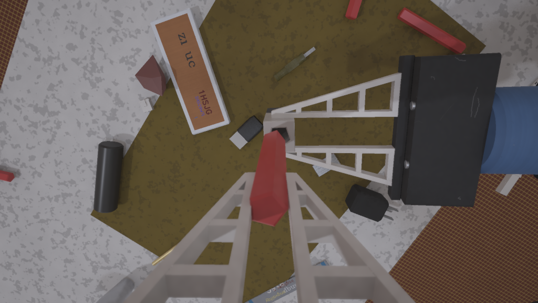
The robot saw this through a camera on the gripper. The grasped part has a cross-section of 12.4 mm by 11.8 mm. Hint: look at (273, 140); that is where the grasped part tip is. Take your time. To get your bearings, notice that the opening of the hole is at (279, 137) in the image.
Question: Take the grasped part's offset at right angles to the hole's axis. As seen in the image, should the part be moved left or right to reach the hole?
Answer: Right

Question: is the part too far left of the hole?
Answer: yes

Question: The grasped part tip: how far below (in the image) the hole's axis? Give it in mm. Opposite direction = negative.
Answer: 0.3

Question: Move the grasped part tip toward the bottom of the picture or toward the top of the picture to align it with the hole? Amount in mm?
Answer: up, 0.3 mm

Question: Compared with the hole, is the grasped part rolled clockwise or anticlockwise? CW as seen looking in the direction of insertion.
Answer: anticlockwise
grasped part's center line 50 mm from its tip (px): (270, 172)
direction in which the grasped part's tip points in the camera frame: [0.04, -0.30, 0.95]
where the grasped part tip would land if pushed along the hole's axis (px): (274, 137)
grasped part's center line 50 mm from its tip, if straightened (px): (270, 171)
